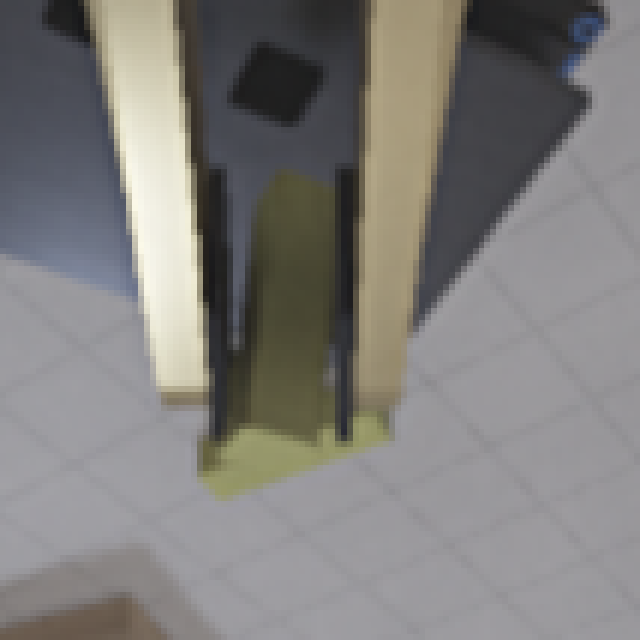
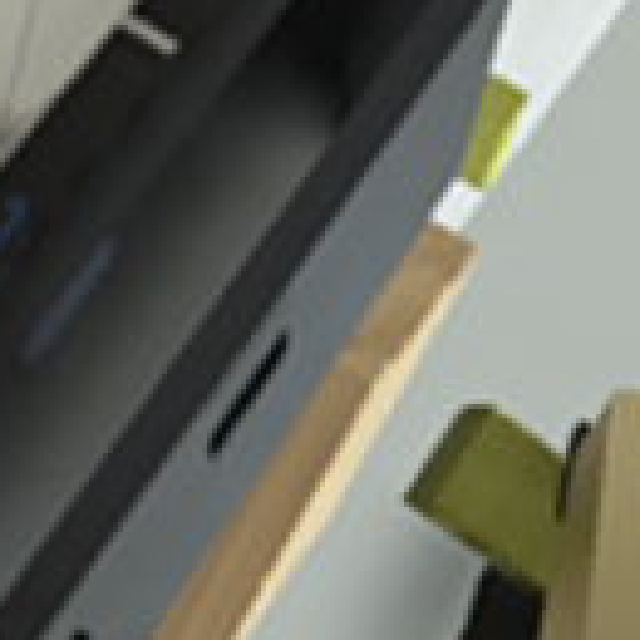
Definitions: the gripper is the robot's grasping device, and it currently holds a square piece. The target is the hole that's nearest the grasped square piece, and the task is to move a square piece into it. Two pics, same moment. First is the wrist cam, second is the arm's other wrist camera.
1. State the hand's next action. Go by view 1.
Tilt the square piece's rear end 8 degrees right and 14 degrees to the near side, pivoting on its tip. Twist it 4 degrees clockwise, as seen from its rear end. Shift the square piece 2.3 mm left and 5.4 mm to the near side. Then push it straight in.
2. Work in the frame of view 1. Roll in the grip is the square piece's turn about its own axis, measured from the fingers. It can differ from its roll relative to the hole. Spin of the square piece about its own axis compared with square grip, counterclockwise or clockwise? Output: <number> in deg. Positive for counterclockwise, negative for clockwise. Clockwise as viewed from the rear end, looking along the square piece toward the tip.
-23
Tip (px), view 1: (300, 200)
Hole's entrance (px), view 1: (276, 86)
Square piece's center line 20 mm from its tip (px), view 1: (281, 350)
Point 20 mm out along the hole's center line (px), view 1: (280, 196)
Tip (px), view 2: (447, 453)
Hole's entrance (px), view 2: (248, 394)
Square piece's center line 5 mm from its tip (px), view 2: (500, 491)
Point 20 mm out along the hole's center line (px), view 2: (486, 544)
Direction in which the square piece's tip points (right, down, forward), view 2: [-0.77, -0.62, -0.18]
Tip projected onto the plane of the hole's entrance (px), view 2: (285, 352)
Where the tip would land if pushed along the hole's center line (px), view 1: (297, 123)
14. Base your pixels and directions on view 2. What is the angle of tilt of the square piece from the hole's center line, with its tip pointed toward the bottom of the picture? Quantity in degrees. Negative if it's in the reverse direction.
-3
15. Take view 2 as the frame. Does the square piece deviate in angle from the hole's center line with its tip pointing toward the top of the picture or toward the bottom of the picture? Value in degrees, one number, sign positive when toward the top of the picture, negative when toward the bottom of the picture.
+3
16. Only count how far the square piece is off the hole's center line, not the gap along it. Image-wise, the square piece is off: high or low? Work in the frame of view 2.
High
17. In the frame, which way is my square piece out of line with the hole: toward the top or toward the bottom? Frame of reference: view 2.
top
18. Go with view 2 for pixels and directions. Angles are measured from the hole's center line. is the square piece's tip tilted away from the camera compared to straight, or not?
no
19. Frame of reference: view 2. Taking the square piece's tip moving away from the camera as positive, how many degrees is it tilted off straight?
-15°
